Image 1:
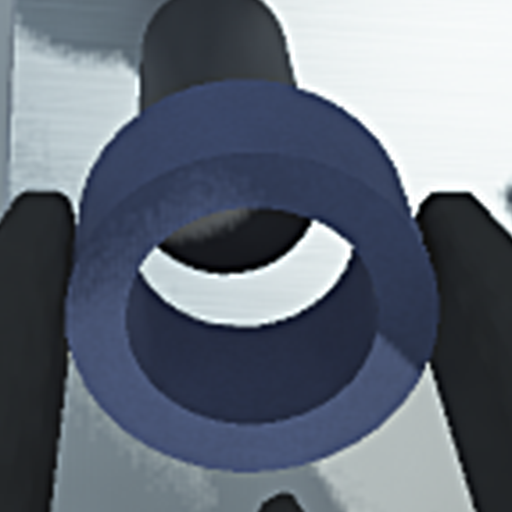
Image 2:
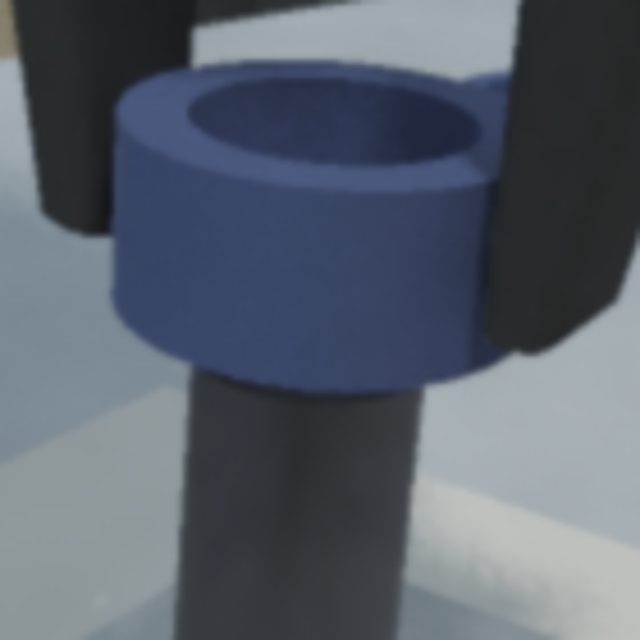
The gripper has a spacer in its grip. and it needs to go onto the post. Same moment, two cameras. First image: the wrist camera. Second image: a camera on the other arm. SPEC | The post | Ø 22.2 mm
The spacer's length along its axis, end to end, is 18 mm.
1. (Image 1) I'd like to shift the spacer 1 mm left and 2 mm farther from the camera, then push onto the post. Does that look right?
No. That move goes the wrong way. Shift the spacer 1 mm left and 2 mm closer to the camera. Then push it straight on.
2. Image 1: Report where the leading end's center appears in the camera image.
(242, 229)
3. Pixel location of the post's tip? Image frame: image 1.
(226, 192)
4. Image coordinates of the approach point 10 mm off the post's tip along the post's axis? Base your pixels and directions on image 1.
(230, 235)
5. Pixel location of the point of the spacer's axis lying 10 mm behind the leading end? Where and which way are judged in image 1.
(247, 277)
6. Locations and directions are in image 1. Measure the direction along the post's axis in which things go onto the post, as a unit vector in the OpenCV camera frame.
[0.00, -0.28, 0.96]
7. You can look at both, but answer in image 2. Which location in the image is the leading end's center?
(320, 306)
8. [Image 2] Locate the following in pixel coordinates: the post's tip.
(308, 355)
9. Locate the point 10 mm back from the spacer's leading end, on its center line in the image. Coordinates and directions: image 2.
(328, 202)
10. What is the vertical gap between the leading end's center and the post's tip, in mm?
6
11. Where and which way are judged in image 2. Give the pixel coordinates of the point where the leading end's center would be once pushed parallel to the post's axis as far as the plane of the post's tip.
(315, 365)
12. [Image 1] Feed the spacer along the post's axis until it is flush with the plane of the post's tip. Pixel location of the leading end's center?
(240, 205)
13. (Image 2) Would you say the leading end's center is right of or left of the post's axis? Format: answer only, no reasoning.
Right
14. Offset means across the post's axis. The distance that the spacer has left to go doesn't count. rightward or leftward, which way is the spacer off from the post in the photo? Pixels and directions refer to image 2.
rightward
